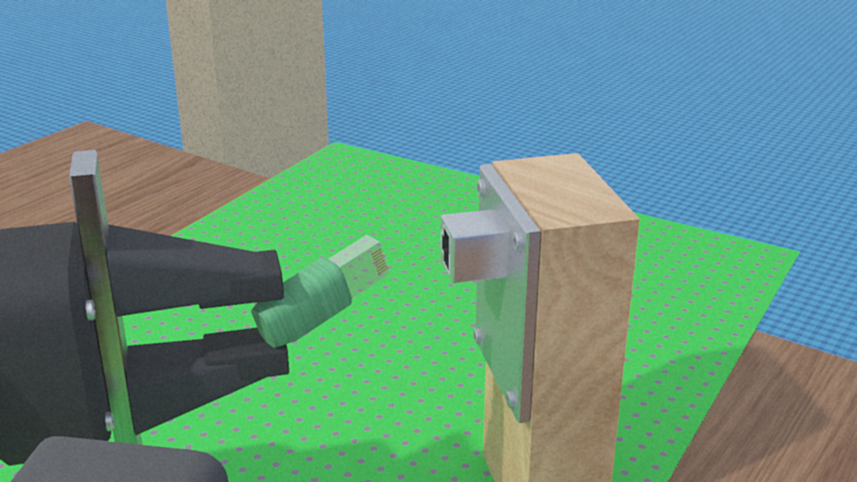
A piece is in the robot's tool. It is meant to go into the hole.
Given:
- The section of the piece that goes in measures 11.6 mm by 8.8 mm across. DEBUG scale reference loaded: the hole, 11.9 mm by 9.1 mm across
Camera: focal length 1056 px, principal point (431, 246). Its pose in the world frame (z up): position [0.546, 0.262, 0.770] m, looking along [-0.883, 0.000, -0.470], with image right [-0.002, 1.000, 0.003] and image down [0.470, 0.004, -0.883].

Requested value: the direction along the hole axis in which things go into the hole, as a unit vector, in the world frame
[-0.24, 0.97, 0.00]
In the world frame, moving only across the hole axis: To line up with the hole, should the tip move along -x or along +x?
-x
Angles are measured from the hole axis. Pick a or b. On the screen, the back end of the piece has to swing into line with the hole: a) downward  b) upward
b
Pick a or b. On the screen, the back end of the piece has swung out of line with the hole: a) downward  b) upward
a
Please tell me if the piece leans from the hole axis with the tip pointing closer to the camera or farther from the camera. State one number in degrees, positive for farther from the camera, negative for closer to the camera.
15
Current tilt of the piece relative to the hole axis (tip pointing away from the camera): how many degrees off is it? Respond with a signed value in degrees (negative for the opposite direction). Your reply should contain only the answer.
15
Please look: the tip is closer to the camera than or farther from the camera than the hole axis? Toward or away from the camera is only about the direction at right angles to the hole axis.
Closer
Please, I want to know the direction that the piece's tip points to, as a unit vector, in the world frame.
[-0.60, 0.76, 0.25]
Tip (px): (379, 253)
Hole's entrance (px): (446, 249)
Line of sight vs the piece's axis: 68 degrees
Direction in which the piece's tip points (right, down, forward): [0.76, -0.50, 0.41]
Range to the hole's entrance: 32.0 cm
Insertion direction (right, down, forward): [0.97, -0.11, 0.21]
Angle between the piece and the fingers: 28 degrees
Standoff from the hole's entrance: 22.0 mm
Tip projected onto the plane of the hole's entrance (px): (452, 245)
